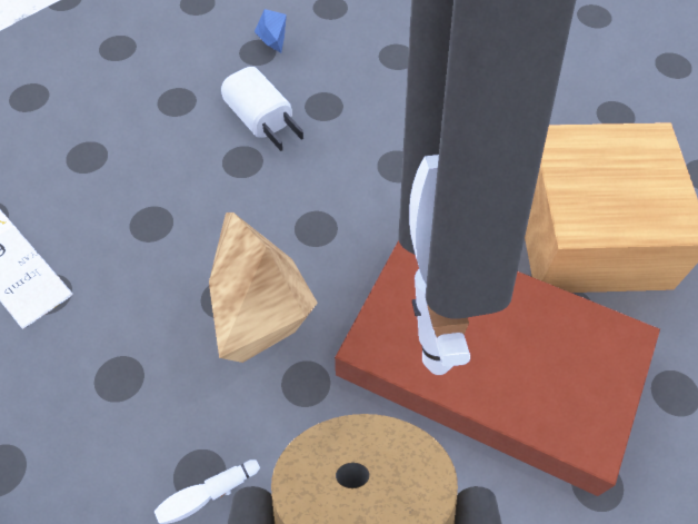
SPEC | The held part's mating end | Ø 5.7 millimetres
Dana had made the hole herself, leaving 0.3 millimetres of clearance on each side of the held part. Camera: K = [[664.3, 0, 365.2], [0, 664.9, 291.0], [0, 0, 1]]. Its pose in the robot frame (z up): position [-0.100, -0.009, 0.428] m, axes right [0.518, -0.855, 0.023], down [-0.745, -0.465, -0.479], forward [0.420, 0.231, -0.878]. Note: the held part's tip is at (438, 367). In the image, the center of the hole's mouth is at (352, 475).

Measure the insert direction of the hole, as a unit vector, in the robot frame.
[-0.40, -0.27, -0.87]
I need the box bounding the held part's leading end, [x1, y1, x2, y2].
[428, 359, 448, 374]
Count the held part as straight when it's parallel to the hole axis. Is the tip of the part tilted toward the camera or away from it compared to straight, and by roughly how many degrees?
Away from the camera, 11.0°
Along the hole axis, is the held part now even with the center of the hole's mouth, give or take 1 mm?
No
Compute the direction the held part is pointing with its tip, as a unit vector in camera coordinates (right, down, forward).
[0.06, 0.73, 0.68]
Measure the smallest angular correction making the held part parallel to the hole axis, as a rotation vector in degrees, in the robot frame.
[-3, 11, -2]
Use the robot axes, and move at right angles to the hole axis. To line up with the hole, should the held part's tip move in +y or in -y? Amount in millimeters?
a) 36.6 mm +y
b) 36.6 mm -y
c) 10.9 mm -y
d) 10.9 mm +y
d
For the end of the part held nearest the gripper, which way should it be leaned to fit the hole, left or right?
right
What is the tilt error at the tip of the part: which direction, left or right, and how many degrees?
Right, 2.6°
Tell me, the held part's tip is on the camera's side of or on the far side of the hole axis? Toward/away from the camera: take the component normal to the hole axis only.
Far side
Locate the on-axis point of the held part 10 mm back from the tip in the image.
(439, 326)
